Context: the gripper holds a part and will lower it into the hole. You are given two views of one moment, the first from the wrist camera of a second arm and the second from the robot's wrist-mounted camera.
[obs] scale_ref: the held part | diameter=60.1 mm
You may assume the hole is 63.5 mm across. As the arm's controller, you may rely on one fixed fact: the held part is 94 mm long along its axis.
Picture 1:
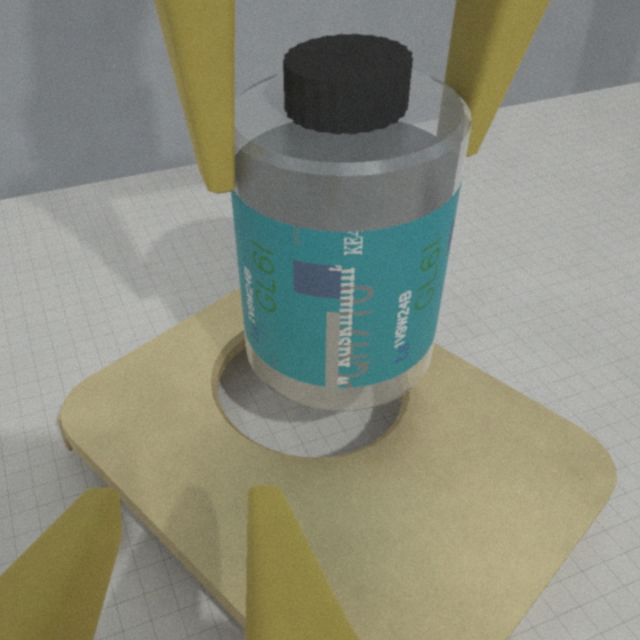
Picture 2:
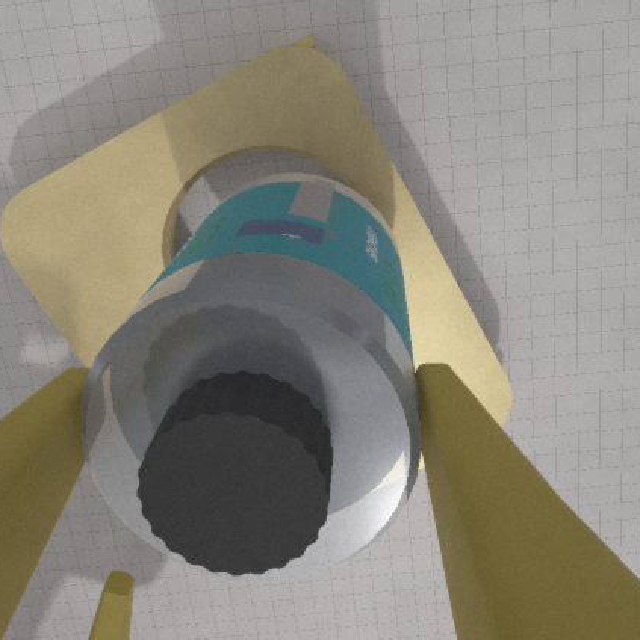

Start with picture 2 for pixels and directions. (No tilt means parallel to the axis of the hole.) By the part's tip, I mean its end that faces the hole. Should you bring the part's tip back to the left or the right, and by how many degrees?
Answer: The left, 4°
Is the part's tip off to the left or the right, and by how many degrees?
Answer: The right, 4°
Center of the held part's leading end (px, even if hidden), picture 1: [337, 345]
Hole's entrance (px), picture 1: [309, 378]
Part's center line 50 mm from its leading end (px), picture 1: [341, 215]
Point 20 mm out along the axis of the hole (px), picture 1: [313, 335]
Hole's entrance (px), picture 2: [271, 253]
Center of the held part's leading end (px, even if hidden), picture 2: [297, 272]
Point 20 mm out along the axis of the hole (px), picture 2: [265, 277]
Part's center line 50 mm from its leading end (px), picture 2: [272, 357]
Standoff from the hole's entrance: 14 mm
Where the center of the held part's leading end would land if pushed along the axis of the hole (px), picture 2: [299, 255]
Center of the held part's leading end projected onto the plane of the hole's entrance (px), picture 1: [334, 375]
